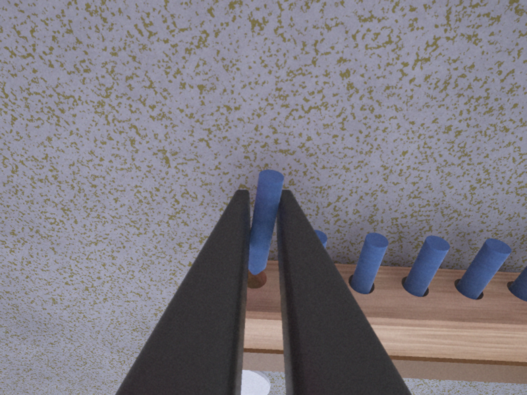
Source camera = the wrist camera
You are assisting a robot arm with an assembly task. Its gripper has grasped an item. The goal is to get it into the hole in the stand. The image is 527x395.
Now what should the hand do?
Swing the item's tail end 6 degrees left, pivoting on its tip. Move the item 1.2 mm to the far side. Then slide it straight in.
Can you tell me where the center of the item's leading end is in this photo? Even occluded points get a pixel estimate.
[254, 271]
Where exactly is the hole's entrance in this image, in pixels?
[254, 278]
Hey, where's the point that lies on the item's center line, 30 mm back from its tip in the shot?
[267, 197]
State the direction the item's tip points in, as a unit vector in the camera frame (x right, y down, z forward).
[-0.14, 0.82, 0.56]
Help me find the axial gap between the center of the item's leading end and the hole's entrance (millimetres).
4.6 mm
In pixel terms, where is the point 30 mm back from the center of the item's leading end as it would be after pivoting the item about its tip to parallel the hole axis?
[257, 197]
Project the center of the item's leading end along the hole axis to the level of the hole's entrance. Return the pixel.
[254, 281]
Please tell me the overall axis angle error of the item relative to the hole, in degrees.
6 degrees
